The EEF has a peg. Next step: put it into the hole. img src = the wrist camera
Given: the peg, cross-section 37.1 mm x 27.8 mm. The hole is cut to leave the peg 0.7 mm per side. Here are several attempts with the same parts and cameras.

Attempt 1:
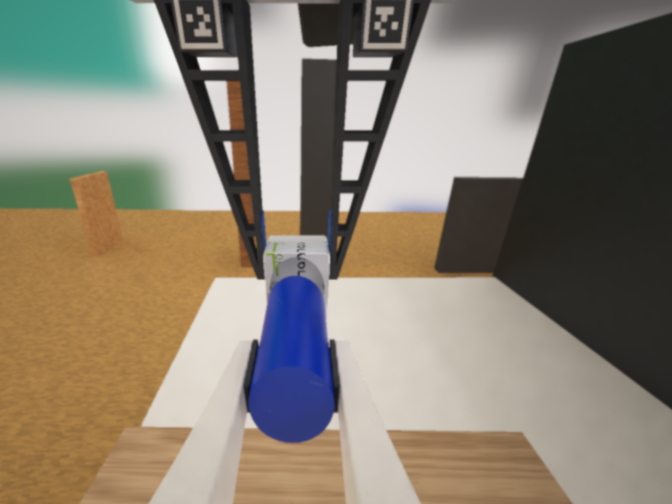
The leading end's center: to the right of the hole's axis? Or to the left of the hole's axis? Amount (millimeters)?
0 mm
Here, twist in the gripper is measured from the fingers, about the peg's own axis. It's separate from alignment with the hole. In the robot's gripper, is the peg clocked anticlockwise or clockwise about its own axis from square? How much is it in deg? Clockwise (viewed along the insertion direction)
0 degrees
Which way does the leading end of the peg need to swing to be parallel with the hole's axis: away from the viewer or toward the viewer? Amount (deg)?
0 degrees
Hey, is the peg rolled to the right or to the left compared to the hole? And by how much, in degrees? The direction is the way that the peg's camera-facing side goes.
0 degrees
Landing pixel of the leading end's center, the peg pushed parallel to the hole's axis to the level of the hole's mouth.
[296, 289]

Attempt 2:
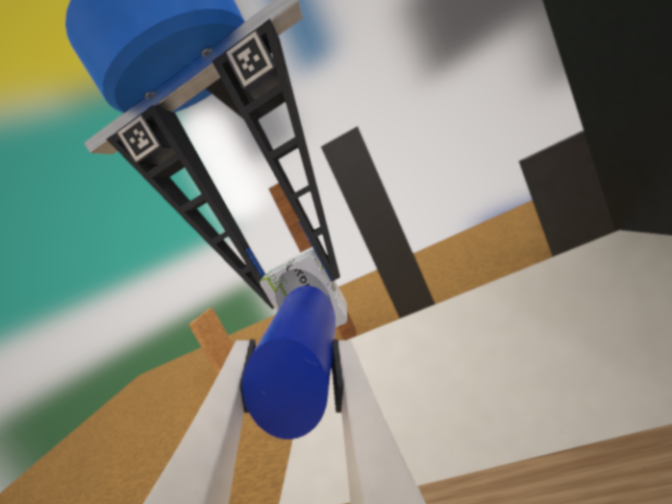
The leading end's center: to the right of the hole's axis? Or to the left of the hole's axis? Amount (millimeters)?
5 mm right
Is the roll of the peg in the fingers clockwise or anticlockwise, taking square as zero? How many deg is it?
2 degrees clockwise
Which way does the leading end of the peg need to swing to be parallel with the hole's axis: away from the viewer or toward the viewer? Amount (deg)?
2 degrees toward
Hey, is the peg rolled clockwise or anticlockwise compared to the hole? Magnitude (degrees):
30 degrees clockwise
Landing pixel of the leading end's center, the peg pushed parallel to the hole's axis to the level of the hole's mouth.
[311, 306]

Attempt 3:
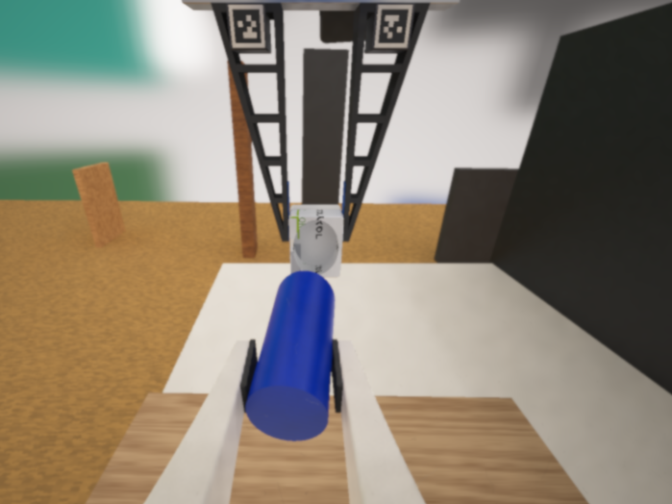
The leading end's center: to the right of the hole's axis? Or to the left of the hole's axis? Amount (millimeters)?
7 mm left
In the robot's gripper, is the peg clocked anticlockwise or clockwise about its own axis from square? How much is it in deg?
3 degrees clockwise
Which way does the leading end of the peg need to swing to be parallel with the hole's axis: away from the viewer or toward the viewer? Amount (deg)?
9 degrees away
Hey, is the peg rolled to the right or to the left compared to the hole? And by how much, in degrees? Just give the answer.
3 degrees right
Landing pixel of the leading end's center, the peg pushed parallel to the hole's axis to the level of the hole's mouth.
[305, 247]

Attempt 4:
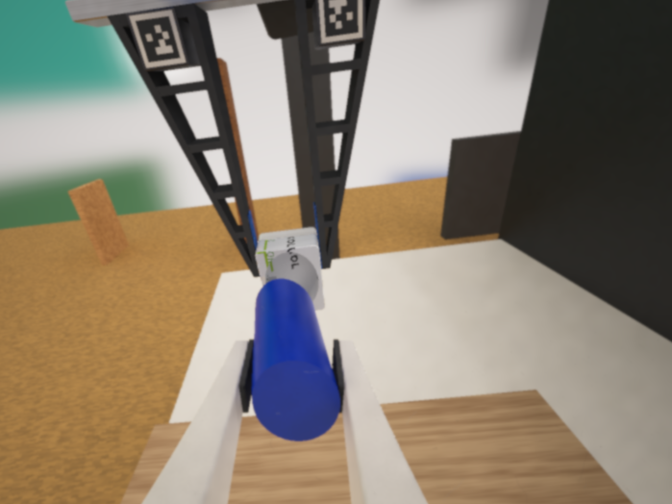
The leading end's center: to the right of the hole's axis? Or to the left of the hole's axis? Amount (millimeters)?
3 mm left
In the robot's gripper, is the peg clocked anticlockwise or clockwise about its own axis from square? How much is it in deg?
16 degrees anticlockwise
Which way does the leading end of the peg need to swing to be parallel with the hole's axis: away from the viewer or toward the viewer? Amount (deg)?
6 degrees toward
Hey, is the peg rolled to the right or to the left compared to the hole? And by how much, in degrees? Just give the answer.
9 degrees left
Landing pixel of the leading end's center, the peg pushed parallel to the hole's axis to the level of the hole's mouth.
[286, 283]
